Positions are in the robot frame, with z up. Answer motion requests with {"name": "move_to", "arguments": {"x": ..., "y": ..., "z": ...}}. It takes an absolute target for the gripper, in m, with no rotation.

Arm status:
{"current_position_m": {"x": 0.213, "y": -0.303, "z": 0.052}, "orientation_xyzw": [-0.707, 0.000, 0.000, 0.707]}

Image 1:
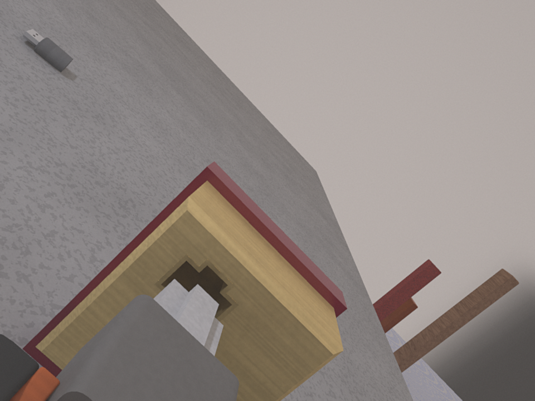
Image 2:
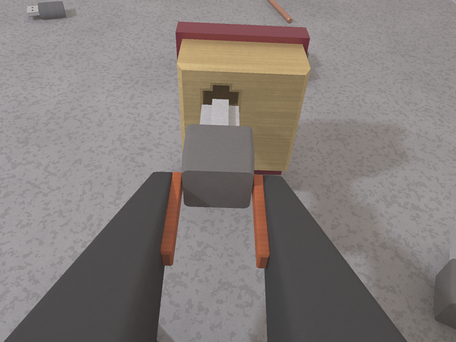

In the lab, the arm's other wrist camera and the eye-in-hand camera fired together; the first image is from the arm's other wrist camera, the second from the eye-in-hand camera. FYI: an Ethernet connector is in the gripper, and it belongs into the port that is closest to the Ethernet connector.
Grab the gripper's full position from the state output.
{"x": 0.213, "y": -0.303, "z": 0.052}
